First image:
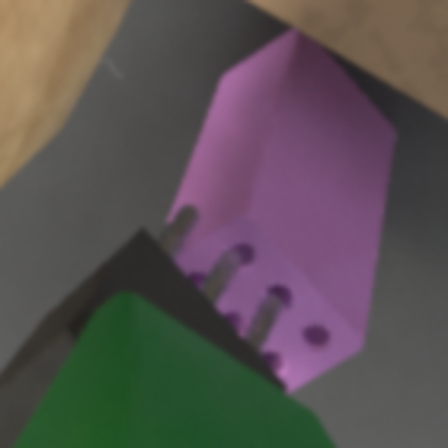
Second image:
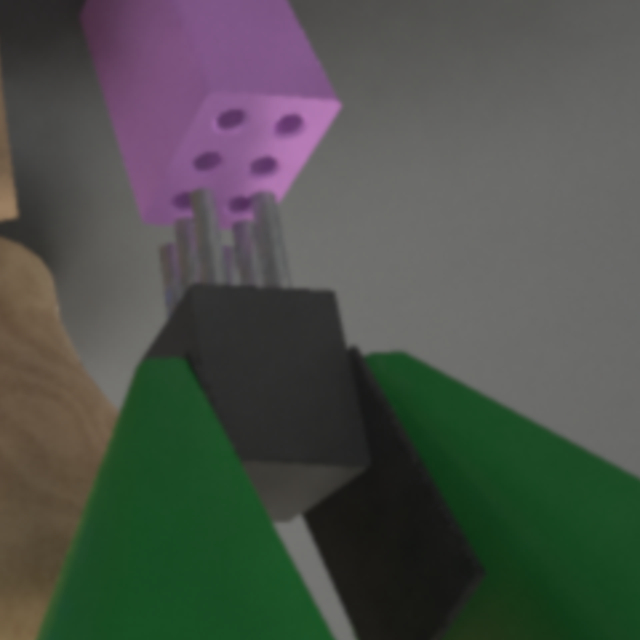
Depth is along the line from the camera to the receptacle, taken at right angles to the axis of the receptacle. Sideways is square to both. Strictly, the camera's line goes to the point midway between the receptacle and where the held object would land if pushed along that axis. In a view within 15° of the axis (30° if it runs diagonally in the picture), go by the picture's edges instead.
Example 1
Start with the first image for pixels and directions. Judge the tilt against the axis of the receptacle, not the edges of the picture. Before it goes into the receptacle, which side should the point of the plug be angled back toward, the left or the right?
It should be angled back toward the left.

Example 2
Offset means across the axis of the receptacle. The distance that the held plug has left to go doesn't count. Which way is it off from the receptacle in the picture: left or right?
Left

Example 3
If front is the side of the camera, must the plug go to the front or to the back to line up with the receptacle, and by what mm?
To the back, 4 mm.

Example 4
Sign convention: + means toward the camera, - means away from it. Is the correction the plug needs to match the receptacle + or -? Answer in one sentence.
The correction is -.

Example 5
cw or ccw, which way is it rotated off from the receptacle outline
ccw

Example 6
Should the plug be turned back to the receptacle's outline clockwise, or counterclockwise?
clockwise

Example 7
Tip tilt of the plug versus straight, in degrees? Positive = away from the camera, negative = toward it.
+10°

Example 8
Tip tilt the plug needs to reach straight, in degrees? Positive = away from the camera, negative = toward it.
-10°
